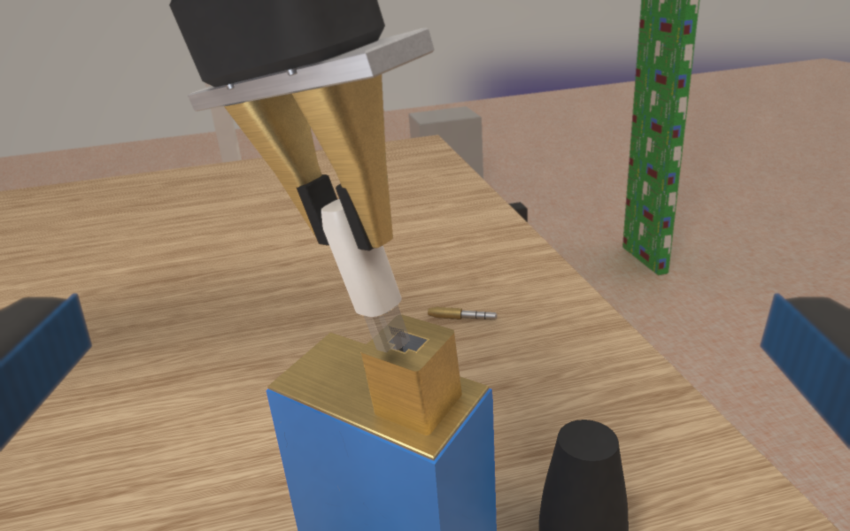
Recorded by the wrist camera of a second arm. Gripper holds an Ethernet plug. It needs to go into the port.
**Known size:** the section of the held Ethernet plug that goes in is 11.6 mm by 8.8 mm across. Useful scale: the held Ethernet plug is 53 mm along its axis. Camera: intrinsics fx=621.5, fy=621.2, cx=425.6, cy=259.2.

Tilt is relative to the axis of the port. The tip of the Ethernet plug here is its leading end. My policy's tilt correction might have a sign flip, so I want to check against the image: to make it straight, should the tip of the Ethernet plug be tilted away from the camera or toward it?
The tip should be tilted away from the camera.

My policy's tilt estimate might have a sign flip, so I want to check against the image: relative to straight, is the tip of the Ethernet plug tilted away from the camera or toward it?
The tip is tilted toward the camera.

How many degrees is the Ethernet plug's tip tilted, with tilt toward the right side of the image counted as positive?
9°

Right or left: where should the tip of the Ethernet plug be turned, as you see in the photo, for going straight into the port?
left

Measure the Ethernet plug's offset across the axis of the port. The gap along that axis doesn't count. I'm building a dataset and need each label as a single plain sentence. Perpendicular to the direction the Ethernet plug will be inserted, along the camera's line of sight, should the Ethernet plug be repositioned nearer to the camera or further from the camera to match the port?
It should be repositioned further from the camera.

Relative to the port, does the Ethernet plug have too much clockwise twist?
Yes.

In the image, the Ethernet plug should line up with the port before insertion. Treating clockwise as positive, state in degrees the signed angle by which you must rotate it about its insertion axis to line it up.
-9°

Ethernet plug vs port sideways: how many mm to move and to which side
5.2 mm, right

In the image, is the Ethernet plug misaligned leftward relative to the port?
Yes
